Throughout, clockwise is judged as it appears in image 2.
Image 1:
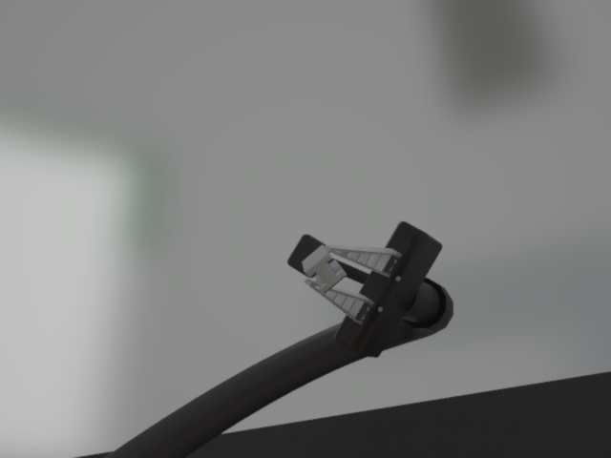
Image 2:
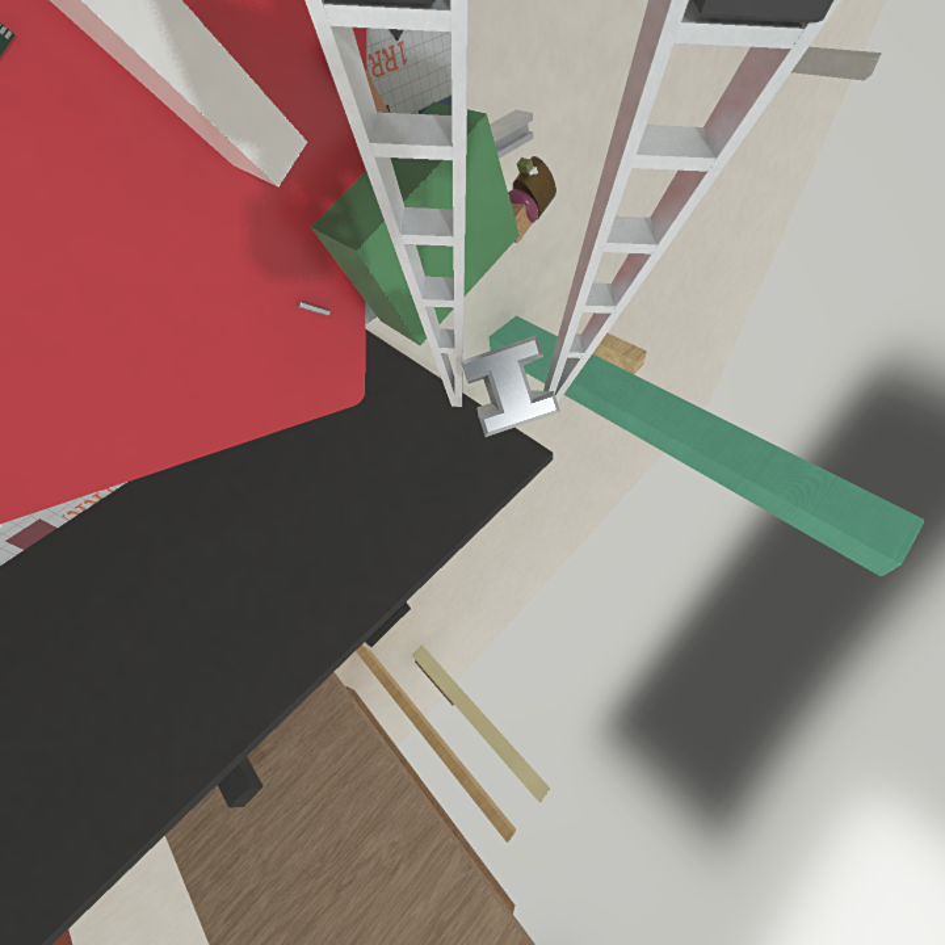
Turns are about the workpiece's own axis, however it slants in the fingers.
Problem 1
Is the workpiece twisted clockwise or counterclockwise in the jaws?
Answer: Counterclockwise

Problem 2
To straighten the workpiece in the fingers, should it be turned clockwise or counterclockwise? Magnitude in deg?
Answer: Clockwise, 20°
